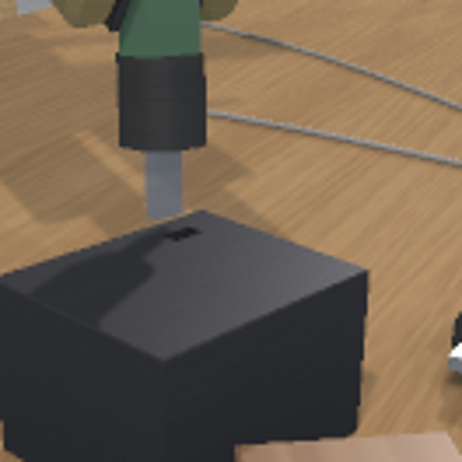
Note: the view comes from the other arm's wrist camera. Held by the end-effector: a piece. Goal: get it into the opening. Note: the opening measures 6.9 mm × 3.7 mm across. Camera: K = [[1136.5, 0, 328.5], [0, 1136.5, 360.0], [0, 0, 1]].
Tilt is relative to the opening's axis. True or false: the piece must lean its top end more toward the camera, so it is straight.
True

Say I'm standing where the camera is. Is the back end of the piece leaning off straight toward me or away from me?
Away

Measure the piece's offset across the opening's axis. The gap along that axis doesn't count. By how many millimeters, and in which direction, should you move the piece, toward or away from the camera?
3 mm toward the camera

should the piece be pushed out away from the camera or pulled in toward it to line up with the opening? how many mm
pulled in toward the camera, 3 mm

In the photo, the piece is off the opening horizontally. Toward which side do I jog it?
The right side

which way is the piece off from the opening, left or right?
left
